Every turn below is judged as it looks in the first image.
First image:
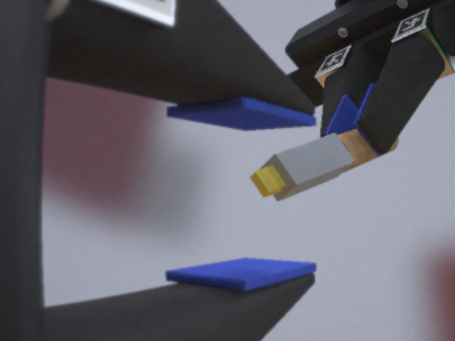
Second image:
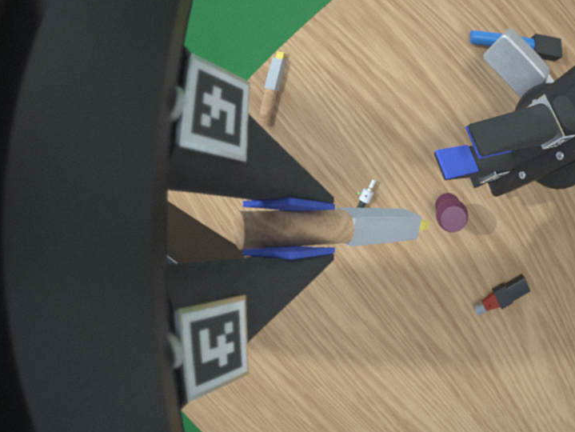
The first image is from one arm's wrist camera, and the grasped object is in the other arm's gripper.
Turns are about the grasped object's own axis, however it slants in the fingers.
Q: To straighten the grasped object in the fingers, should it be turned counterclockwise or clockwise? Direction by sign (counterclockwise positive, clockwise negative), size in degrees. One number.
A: -19

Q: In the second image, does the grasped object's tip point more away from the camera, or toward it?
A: away

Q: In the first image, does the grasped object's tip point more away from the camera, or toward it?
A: toward
